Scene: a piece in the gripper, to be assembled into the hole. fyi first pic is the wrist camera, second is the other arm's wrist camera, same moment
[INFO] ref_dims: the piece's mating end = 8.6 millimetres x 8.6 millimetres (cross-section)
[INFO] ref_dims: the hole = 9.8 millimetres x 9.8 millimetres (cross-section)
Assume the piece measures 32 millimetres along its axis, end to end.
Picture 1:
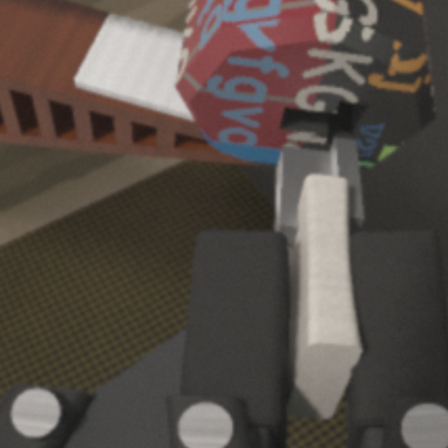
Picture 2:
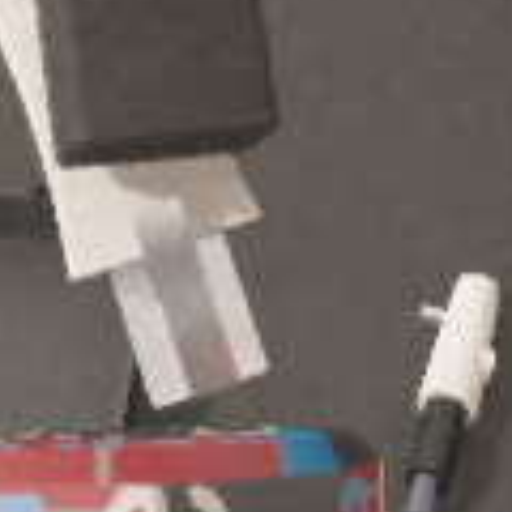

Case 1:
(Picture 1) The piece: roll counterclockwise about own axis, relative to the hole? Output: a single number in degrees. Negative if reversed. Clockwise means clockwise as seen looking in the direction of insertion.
-1
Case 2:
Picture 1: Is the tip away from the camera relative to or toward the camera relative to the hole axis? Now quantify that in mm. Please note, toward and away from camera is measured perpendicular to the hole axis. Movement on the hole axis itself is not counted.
4 mm away
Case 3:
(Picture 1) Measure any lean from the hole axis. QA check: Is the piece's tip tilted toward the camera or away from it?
The tip is tilted 16° away from the camera.
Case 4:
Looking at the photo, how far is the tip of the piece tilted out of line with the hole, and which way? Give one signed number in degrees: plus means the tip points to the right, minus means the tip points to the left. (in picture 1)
-2°
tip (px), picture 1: (314, 160)
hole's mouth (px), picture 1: (321, 123)
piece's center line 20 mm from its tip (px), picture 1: (317, 288)
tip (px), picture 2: (213, 390)
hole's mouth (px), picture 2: (157, 434)
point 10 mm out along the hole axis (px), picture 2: (152, 289)
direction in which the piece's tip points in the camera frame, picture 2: [0.32, 0.94, -0.14]
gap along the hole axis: 3 mm
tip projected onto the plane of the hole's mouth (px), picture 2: (214, 433)
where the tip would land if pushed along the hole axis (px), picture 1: (314, 140)
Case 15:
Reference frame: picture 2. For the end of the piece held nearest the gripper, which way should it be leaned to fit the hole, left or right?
right
